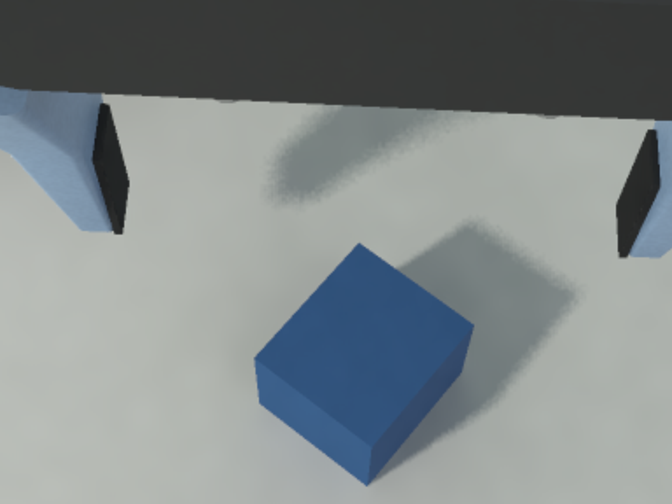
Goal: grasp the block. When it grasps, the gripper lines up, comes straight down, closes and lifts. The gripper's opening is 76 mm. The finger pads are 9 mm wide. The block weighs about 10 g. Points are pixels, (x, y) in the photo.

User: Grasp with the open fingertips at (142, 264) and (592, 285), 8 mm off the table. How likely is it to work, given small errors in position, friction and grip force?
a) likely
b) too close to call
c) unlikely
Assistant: c
